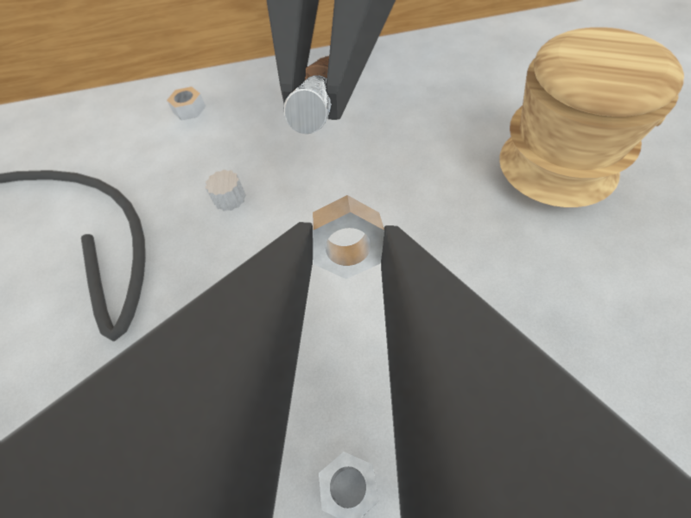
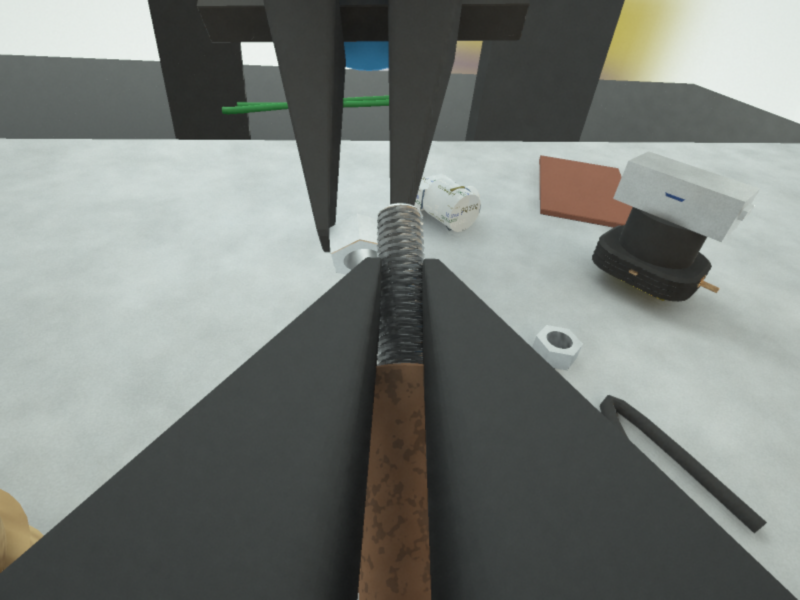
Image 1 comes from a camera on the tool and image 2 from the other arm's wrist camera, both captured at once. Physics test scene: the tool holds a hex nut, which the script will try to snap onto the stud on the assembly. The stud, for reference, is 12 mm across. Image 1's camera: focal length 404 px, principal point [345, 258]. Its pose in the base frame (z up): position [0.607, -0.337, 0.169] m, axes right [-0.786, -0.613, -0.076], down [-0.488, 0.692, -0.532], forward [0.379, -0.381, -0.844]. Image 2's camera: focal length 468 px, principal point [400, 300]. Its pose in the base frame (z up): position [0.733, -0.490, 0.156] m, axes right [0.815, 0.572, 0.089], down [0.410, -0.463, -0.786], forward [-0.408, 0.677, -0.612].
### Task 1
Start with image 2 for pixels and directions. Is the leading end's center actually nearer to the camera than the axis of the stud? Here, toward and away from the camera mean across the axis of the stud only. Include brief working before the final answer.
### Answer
Leading end at [363, 260], stud at [399, 215]
Gap along the axis ≈ 3.8 mm
Pushed straight on, it lands at [362, 271]
Its miss has a component of 55.3 px further from the camera
Scale that way ≈ 1.72 px/mm
Offset = 55.3 / 1.72 = 32.2 mm
=> No
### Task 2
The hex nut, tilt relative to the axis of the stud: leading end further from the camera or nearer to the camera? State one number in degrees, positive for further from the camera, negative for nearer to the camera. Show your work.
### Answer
Leading end at [363, 260]
10 mm back along its center line: [360, 235]
If it were straight, that would be at [363, 233]
The difference has a component of 1.8 px further from the camera
At about 1.57 px/mm, that's 1.8 / 1.57 = 1.1 mm
Its back end leans asin(1.1 / 10) = 6° that way, so its leading end points nearer to the camera
=> -6
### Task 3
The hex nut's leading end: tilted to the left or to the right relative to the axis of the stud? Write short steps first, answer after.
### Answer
Leading end at [363, 260]
10 mm back along its center line: [360, 235]
If it were straight, that would be at [363, 233]
The difference has a component of 3.1 px to the left
At about 3.02 px/mm, that's 3.1 / 3.02 = 1.0 mm
Its back end leans asin(1.0 / 10) = 6° that way, so its leading end points to the right
=> Right
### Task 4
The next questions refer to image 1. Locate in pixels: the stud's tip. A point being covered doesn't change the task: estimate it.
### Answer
[305, 112]
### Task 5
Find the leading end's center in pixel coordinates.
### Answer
[345, 228]
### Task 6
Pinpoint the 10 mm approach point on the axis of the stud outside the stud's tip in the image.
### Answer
[300, 119]
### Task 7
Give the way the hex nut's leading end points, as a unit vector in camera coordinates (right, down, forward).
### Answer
[-0.08, -0.58, 0.81]
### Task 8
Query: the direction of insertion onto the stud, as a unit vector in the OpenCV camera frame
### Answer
[0.02, -0.48, 0.88]
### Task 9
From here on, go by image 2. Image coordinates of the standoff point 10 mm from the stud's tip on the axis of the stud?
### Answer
[399, 183]
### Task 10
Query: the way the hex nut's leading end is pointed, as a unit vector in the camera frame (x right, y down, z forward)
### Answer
[0.12, 0.86, -0.49]
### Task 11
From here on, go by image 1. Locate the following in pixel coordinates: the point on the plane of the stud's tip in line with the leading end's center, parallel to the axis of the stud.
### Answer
[345, 223]
